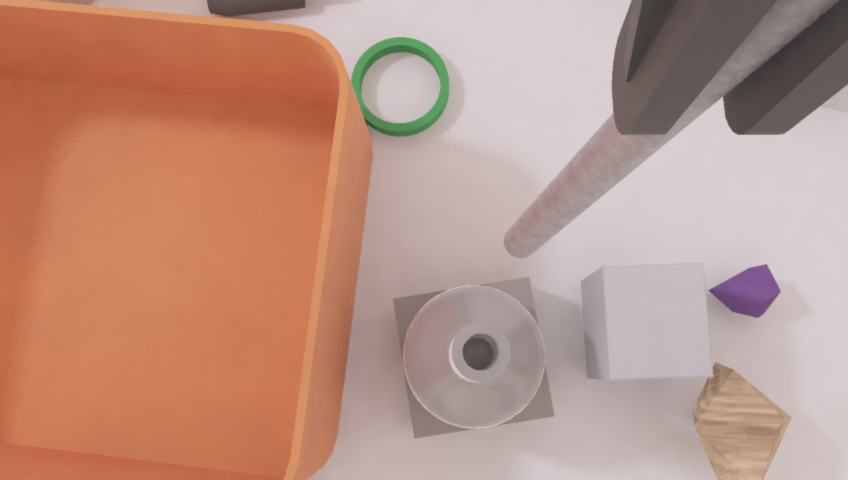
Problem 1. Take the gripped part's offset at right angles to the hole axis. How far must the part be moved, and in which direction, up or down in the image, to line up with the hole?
24.7 mm down

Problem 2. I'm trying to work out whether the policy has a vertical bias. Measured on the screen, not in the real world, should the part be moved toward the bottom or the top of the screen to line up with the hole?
Bottom

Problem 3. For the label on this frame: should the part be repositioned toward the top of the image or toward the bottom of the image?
Bottom

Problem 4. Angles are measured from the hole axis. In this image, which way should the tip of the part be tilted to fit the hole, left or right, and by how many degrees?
Right, 7 degrees

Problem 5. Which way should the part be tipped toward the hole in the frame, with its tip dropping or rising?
rising

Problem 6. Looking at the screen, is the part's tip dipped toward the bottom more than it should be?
Yes

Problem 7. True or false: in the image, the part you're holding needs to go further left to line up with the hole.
True
